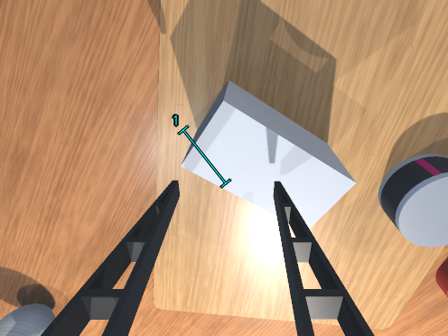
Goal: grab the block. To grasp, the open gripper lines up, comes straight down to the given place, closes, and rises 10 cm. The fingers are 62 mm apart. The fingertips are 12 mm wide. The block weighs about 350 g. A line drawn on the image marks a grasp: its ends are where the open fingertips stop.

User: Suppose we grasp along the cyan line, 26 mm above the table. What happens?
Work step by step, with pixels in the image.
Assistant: Open fingertips: (183, 130) and (225, 183)
Way in: clear.
The fingers overlap it by 34 mm from their tips.
They meet a corner or a slope.
That's too steep for friction to hold.
Answer: It slips out as the fingers close.
